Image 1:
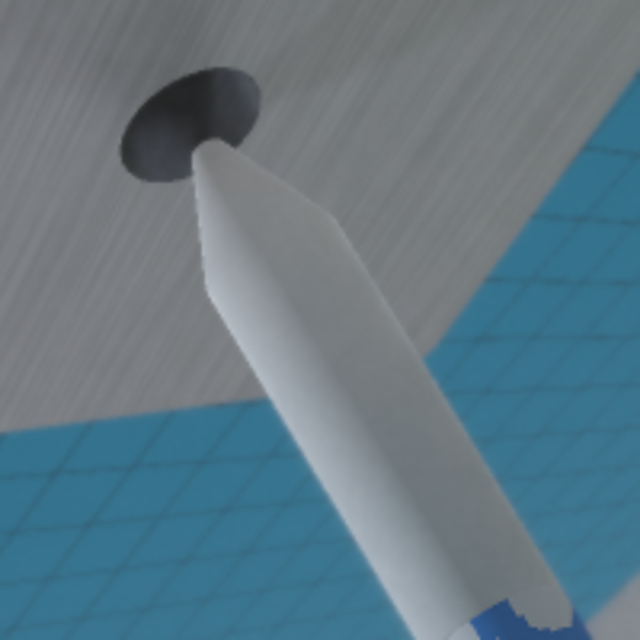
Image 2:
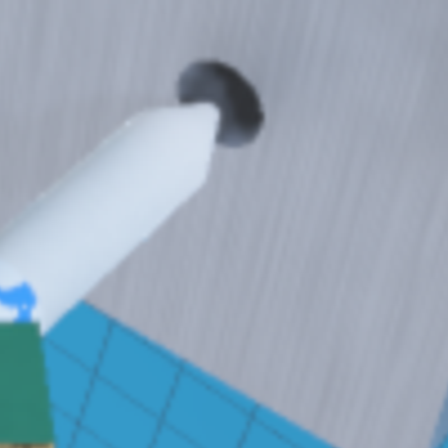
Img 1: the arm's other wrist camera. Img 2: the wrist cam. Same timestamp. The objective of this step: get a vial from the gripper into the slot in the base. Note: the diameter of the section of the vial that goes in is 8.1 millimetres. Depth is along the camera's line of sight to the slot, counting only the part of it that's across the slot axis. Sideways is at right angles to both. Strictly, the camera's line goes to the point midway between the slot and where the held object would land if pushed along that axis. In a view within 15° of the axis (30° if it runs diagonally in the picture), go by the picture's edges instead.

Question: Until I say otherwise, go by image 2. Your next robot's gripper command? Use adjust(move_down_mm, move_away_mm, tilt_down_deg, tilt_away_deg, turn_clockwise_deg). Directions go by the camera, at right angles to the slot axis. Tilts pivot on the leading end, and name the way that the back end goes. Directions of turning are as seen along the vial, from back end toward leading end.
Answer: adjust(0.0, 0.0, -1, 1, 0)

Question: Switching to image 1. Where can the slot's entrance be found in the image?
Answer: (191, 126)

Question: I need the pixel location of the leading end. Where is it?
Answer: (208, 152)

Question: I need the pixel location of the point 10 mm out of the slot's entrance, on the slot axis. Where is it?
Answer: (284, 271)

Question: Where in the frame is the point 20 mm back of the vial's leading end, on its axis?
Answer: (388, 449)

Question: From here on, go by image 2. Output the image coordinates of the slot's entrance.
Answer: (219, 103)

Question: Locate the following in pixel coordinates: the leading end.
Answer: (209, 113)

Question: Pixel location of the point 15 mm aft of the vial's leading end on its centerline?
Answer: (116, 196)

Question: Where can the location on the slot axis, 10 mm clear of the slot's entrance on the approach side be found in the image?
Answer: (157, 157)

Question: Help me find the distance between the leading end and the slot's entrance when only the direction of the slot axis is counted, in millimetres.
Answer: 1.8

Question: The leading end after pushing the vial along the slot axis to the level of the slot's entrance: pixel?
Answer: (219, 103)

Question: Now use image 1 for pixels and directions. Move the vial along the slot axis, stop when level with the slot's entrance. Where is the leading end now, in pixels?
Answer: (191, 126)
